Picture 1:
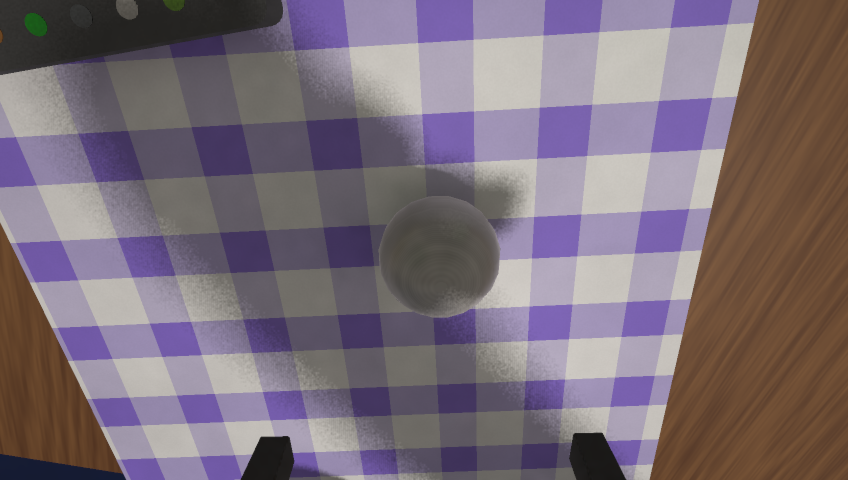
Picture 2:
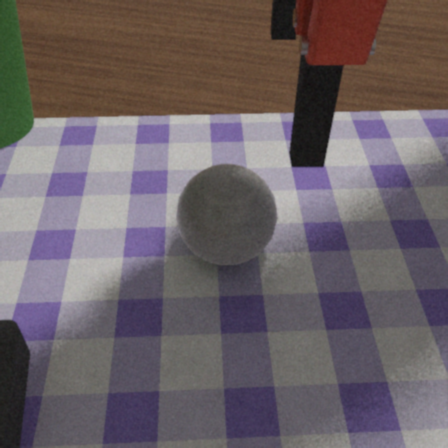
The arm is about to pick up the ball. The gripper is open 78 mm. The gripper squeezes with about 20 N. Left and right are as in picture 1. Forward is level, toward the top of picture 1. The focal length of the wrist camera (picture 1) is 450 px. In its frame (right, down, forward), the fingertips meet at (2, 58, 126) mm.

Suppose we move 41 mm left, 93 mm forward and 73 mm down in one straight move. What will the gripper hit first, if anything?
Nothing
